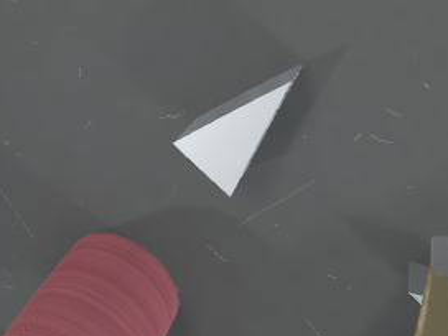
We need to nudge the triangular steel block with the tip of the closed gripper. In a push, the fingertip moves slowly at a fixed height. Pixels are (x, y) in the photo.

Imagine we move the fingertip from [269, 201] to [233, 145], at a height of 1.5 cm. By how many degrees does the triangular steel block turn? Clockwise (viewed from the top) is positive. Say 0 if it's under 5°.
36
